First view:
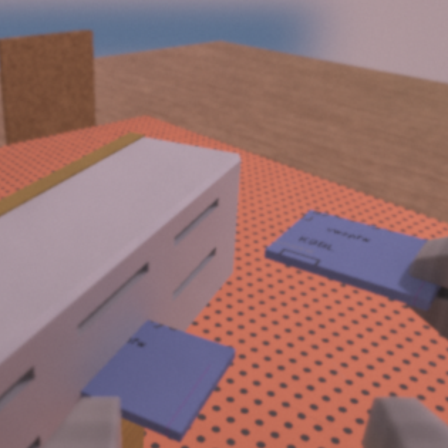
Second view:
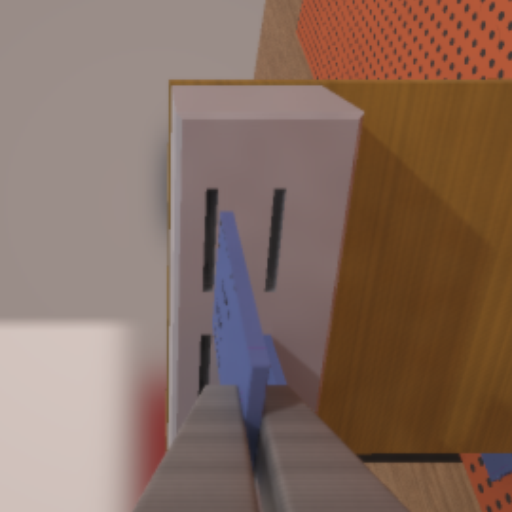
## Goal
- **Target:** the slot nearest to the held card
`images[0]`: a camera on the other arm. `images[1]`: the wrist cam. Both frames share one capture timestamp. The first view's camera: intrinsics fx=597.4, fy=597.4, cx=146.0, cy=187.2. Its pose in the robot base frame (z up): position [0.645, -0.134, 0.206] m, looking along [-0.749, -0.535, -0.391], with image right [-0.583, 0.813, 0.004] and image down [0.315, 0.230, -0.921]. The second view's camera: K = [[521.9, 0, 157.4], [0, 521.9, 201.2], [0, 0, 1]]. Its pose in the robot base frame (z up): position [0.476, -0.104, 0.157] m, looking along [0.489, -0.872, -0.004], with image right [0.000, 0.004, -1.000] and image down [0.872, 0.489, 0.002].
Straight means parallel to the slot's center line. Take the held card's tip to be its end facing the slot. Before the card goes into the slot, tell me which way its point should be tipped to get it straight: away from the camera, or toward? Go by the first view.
Toward
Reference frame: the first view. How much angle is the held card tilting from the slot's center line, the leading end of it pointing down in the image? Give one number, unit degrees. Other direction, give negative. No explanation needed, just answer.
-3
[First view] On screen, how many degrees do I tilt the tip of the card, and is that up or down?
3°, down
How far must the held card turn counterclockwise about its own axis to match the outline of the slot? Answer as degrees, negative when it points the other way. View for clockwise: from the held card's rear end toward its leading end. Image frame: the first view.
0
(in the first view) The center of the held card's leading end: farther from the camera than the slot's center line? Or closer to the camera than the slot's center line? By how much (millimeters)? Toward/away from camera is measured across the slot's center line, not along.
4.1 mm farther
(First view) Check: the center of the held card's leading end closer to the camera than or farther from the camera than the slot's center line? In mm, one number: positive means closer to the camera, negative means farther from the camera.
-4.1
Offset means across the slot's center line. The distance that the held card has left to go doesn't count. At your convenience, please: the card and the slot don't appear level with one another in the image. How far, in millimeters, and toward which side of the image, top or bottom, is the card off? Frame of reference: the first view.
Toward the top, 2.2 mm
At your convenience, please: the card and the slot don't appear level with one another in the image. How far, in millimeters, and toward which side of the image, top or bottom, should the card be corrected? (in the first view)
Toward the bottom, 2.2 mm
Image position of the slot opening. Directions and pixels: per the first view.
x=197, y=220
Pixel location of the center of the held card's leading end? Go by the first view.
x=288, y=232
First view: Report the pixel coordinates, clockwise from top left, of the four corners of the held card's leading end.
x=264, y=248, x=310, y=209, x=309, y=217, x=263, y=257
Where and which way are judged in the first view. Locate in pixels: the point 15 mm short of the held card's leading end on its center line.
x=356, y=251
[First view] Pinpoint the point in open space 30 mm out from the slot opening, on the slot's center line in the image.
x=330, y=252
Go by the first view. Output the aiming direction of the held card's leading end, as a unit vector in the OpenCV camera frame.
[-0.80, -0.23, 0.55]
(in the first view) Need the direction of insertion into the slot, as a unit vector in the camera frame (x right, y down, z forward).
[-0.87, -0.19, 0.45]
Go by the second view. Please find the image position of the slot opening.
x=210, y=242
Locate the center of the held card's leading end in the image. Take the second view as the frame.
x=221, y=271
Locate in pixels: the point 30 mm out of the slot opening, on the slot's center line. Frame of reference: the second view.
x=228, y=330
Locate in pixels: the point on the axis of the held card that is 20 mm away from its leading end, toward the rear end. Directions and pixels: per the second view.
x=237, y=360
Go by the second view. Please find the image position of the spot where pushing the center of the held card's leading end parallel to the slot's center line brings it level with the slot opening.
x=210, y=222
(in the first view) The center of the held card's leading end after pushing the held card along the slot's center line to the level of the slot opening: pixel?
x=206, y=213
